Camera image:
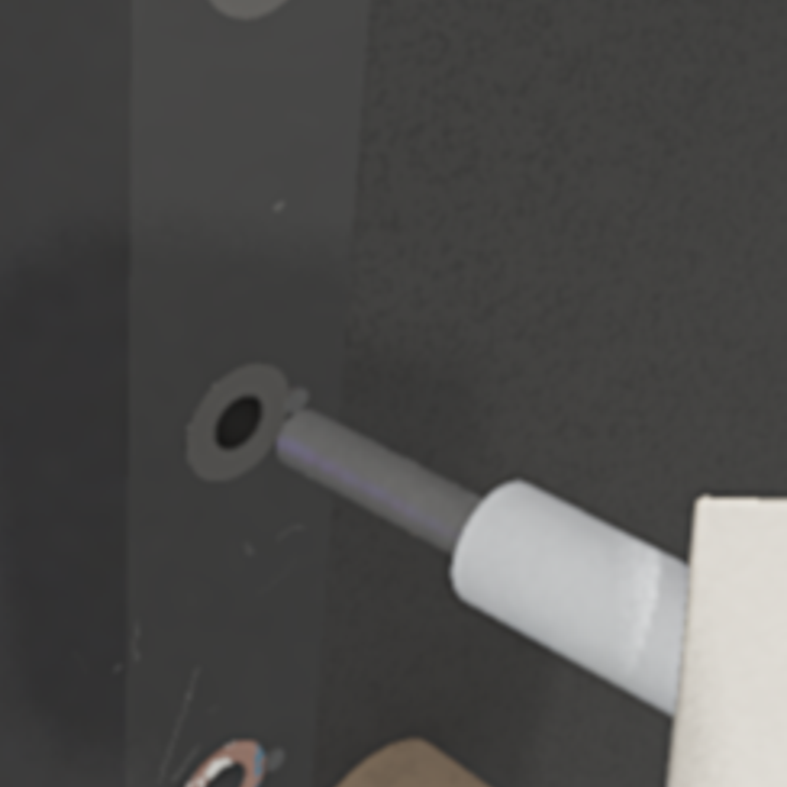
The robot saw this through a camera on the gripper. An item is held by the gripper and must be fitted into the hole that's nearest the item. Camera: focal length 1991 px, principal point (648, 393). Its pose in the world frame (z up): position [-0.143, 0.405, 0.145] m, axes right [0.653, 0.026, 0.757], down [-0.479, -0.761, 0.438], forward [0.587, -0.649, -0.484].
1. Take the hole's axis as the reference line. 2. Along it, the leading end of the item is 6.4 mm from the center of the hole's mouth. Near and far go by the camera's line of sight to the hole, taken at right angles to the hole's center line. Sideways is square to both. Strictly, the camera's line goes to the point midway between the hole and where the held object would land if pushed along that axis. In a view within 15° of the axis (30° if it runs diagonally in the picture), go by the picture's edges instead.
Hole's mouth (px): (238, 422)
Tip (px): (292, 433)
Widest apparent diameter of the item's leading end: 42 px
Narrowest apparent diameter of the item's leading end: 26 px
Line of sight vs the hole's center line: 51.6°
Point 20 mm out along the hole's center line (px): (442, 560)
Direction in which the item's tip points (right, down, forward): [-0.79, -0.37, 0.49]
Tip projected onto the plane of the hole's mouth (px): (229, 391)
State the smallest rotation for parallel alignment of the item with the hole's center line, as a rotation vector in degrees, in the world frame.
[3, -3, 0]
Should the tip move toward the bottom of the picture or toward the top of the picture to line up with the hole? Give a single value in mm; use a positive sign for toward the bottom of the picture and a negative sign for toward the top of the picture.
1.4
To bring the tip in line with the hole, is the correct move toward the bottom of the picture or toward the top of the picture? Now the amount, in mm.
1.4 mm down
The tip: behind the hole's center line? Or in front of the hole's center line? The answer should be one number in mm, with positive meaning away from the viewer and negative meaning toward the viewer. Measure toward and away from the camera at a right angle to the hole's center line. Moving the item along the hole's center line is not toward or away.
-2.7
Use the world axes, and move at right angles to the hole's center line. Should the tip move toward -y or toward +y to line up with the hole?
-y
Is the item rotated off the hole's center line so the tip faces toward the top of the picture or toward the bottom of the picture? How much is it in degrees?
4.6° down
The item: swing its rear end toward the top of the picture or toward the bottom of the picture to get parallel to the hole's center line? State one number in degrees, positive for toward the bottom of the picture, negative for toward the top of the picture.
4.6
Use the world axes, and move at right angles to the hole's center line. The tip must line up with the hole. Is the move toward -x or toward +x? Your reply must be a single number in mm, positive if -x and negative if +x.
-0.3
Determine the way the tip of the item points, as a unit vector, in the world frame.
[-0.06, -0.06, -1.00]
